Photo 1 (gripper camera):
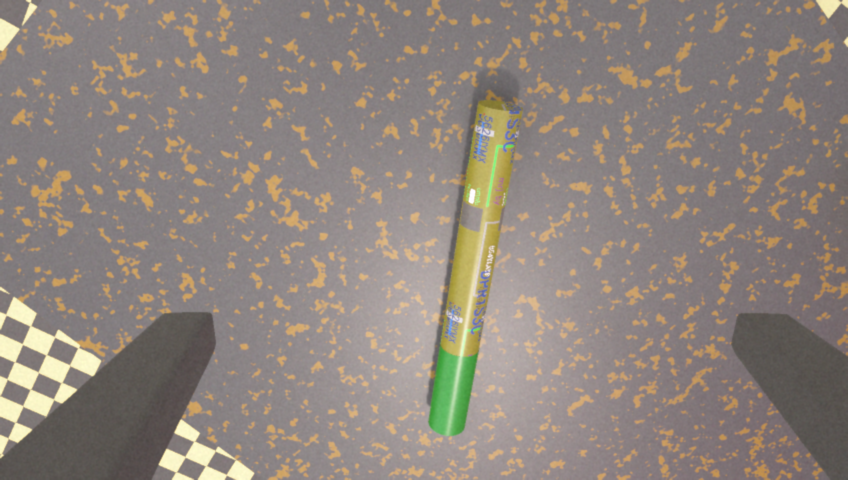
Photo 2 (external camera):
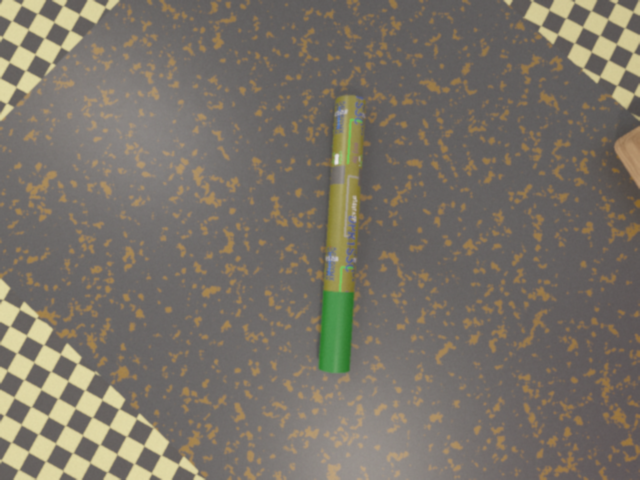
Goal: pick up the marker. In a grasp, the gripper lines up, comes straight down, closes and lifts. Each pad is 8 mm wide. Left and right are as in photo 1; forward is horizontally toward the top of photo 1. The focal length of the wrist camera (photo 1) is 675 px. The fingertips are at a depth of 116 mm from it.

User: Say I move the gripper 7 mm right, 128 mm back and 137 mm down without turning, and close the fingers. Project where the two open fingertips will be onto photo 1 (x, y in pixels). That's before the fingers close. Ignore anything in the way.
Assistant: (353, 418) and (559, 418)

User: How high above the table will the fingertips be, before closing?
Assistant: 8 mm

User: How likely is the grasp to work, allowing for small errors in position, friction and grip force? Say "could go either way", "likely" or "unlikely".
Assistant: likely

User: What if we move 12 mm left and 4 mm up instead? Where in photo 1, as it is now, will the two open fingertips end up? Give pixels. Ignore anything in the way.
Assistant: (135, 343) and (675, 344)

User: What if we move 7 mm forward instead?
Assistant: (209, 294) and (741, 295)

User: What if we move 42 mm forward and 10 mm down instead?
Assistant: (200, 70) and (753, 73)

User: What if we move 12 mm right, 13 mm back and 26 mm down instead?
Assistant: (310, 317) and (726, 317)

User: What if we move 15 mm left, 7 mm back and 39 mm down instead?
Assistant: (201, 268) and (591, 269)

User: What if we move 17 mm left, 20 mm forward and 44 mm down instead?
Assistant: (180, 144) and (588, 146)
